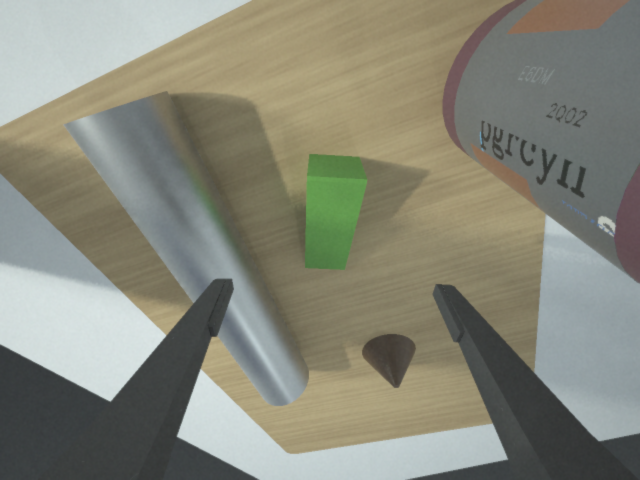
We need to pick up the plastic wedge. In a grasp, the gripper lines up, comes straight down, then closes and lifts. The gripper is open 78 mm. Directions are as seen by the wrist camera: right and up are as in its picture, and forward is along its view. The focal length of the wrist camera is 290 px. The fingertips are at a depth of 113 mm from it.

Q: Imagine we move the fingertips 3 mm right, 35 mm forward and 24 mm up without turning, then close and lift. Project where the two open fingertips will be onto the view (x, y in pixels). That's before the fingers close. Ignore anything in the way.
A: (258, 225) and (411, 229)

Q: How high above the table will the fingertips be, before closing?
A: 23 mm

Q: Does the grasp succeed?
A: No.

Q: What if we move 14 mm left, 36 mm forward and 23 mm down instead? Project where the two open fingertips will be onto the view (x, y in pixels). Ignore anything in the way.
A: (227, 317) and (378, 320)

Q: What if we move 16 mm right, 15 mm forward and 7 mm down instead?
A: (279, 295) and (456, 299)

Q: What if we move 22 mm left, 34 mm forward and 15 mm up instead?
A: (208, 243) and (363, 247)

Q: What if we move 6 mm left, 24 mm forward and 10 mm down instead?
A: (235, 296) and (400, 300)
